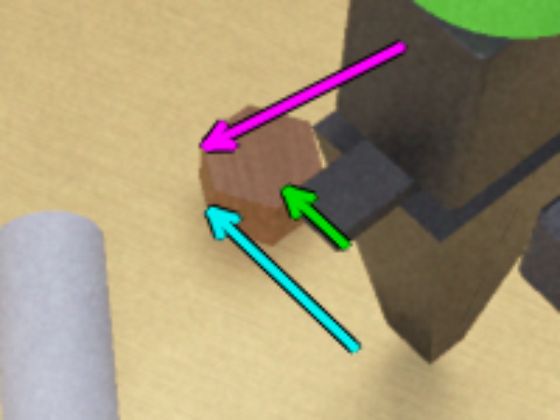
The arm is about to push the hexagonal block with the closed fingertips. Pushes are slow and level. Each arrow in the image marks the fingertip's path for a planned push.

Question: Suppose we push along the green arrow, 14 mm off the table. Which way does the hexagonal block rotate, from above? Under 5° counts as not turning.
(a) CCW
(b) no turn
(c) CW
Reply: b
